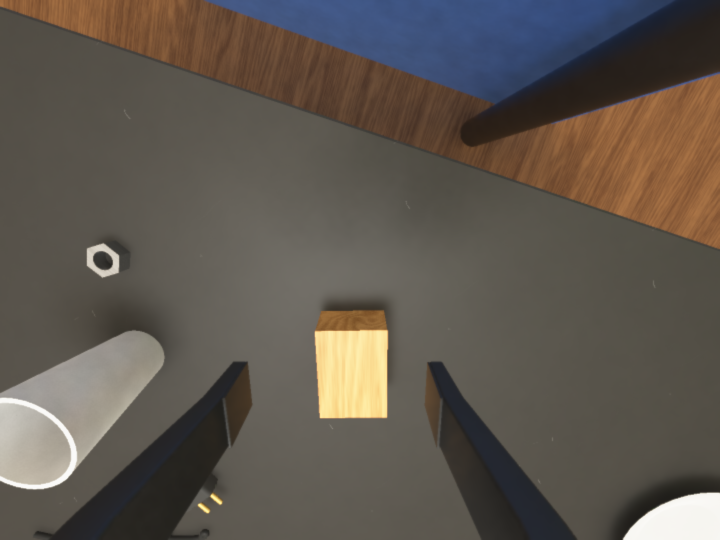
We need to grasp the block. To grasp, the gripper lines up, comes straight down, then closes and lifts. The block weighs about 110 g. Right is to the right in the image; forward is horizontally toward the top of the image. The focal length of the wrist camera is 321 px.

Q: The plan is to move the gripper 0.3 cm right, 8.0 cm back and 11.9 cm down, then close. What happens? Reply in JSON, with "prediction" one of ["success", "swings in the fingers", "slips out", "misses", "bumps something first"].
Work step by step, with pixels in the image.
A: Open fingertips: (309, 381) and (396, 381)
Their height above the table: 3.2 cm
Way in: clear.
The fingers overlap it by 0.8 cm from their tips.
Width at the pads: 5.6 cm
Once gripped, the pads press on it head-on.
Weight: about 110 g
Center of mass: (352, 362), 1.1 cm horizontally from the middle of where it's gripped
The pads can hold that.
Answer: {"prediction": "success"}
